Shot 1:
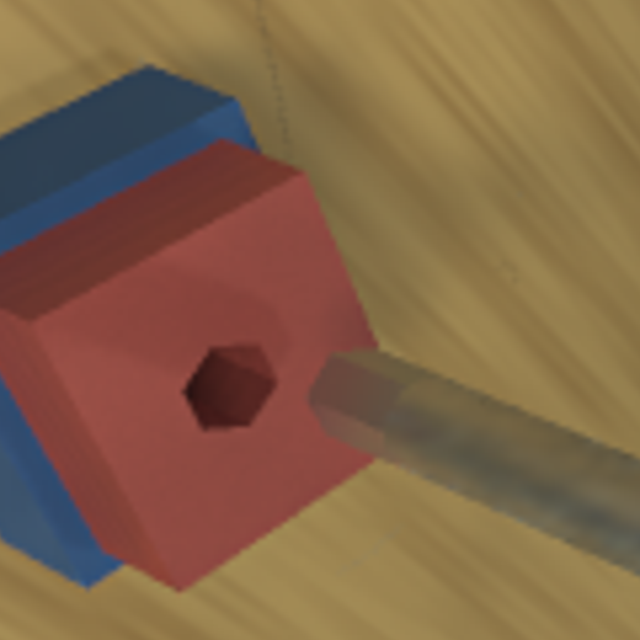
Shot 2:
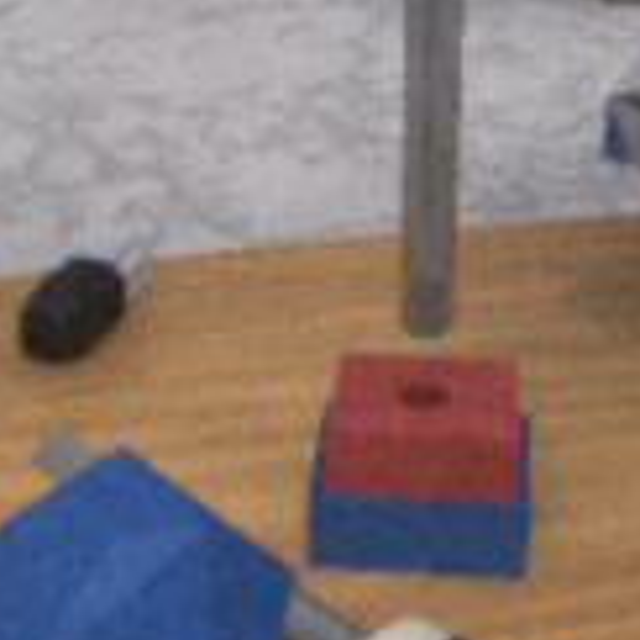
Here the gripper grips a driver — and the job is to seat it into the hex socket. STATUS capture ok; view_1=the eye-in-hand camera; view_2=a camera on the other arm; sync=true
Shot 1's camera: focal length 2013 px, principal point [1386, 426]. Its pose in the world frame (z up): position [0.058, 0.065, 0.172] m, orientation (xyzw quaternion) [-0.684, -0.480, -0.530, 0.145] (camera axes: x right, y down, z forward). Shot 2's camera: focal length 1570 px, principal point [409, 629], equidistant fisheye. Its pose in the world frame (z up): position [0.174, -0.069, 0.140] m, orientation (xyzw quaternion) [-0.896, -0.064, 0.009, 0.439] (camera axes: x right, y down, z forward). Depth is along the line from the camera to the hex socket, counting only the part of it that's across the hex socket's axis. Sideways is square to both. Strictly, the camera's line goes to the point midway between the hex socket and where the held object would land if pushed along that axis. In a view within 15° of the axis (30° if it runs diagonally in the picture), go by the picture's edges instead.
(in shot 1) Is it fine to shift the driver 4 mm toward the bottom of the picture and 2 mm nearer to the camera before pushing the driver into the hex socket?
No. Twist the driver 3 degrees clockwise, as seen from its tail end. Then make that move, and push it straight in.
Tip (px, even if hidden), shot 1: [346, 389]
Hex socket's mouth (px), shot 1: [231, 387]
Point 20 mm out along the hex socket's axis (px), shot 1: [393, 463]
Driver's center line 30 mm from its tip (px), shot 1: [603, 501]
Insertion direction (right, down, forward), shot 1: [-0.86, -0.31, 0.40]
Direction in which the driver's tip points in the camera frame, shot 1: [-0.86, -0.29, 0.41]
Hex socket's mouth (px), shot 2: [424, 396]
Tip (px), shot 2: [426, 329]
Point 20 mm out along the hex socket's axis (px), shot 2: [430, 275]
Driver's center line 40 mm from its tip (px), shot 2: [432, 73]
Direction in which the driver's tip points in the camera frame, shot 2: [-0.02, 0.79, 0.61]
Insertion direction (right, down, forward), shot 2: [-0.04, 0.79, 0.61]
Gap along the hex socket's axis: 9 mm
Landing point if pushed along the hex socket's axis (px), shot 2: [423, 382]
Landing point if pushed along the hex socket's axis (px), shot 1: [275, 356]

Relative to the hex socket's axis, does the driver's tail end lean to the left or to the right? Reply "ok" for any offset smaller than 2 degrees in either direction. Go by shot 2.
ok
